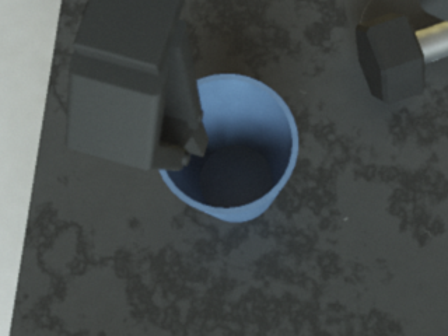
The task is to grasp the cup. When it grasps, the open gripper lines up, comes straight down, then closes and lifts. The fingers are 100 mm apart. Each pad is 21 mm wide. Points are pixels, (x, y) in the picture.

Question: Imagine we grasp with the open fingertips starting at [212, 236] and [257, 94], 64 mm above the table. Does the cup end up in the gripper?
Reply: Yes
